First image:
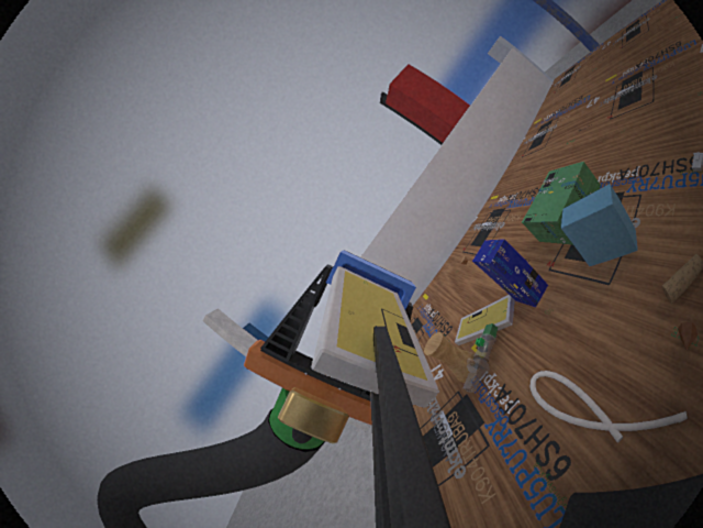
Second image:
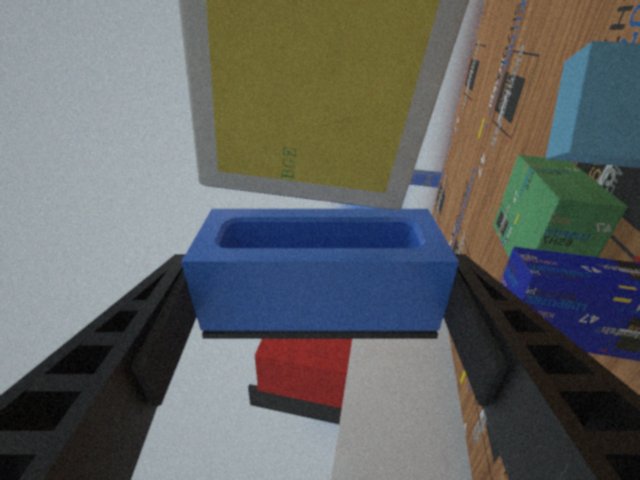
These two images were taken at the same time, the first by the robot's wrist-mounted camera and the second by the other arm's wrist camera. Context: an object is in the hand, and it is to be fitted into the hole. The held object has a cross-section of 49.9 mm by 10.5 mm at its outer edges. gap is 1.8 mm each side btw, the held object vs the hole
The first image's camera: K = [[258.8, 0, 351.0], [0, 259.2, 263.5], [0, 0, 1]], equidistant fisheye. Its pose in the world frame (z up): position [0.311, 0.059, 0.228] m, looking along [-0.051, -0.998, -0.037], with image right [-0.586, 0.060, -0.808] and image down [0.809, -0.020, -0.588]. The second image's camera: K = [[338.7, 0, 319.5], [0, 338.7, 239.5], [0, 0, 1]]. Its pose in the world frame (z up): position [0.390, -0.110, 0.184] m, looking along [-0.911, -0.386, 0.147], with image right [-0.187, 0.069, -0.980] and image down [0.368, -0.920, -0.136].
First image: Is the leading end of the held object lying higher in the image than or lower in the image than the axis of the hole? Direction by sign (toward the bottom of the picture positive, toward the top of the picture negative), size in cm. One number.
-0.19
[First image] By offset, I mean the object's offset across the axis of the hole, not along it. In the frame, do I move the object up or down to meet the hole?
down
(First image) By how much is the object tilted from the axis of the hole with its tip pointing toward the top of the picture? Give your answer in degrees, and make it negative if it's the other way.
+8
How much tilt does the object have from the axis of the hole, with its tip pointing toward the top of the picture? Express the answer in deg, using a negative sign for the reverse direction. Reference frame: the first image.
+8
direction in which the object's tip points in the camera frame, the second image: [-0.12, 0.78, 0.62]
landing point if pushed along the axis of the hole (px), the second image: (303, 231)
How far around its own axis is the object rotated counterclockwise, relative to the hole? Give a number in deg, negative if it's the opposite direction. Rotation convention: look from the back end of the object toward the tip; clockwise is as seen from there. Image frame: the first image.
-2
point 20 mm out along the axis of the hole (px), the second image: (320, 161)
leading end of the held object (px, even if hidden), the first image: (365, 286)
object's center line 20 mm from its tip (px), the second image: (310, 110)
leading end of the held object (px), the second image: (302, 189)
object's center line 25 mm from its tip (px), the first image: (367, 298)
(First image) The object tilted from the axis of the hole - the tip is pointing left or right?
left
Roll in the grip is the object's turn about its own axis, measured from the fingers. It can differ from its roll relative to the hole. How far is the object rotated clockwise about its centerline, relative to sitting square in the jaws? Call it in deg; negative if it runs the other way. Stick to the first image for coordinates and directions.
+24
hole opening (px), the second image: (320, 231)
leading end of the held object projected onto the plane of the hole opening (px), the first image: (366, 282)
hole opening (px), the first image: (371, 285)
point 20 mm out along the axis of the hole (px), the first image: (371, 290)
